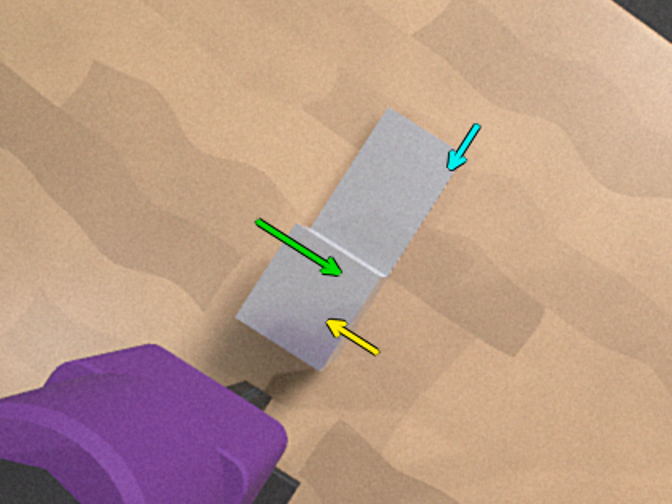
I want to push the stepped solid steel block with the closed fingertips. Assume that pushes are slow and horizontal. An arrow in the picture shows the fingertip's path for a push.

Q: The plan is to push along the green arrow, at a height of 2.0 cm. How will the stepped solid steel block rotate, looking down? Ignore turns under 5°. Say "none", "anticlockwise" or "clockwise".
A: none

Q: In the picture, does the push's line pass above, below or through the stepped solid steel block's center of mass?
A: Through it

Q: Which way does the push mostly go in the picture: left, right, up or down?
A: right
